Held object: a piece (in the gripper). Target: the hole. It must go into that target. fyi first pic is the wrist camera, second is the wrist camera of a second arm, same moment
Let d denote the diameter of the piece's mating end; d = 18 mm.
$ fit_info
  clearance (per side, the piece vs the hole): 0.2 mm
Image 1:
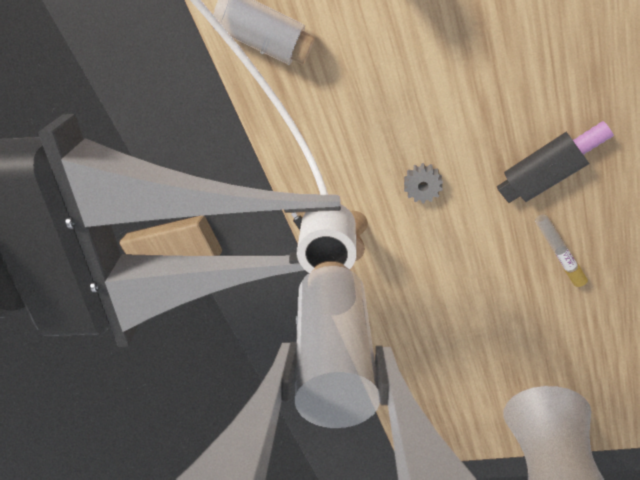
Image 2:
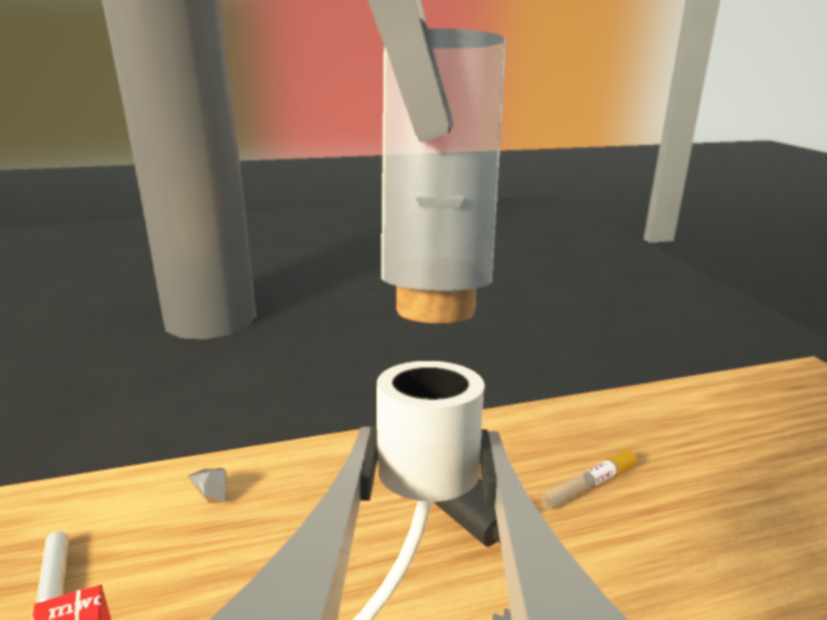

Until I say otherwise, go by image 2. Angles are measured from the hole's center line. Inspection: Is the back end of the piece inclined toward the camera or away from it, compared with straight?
The back end is inclined 3.7° away from the camera.

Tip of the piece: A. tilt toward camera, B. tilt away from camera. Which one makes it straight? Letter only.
B

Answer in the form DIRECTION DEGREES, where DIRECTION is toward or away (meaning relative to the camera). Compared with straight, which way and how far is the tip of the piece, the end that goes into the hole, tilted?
toward 3.7

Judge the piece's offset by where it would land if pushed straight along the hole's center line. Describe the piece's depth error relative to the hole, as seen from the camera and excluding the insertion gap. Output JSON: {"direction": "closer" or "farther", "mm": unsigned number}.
{"direction": "farther", "mm": 2}

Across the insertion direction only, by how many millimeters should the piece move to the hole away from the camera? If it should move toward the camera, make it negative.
-2 mm

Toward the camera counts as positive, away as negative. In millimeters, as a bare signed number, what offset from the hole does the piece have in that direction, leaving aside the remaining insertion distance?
-2

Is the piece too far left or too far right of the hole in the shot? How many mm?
Right, 1 mm

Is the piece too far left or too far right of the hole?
right
